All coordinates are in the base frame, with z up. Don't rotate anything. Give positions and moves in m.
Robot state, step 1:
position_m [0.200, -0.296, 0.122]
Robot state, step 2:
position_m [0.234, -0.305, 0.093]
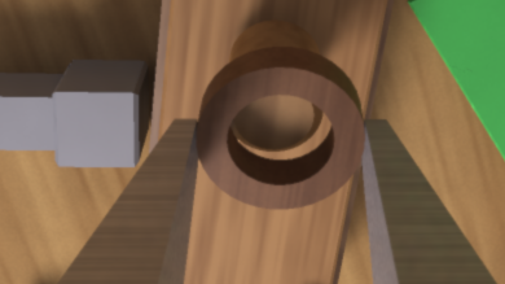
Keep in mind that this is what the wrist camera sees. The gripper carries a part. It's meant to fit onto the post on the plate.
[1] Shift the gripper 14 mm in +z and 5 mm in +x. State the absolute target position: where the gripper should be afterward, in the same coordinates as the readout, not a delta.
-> [0.239, -0.305, 0.107]

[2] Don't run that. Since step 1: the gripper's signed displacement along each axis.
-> [0.034, -0.009, -0.029]
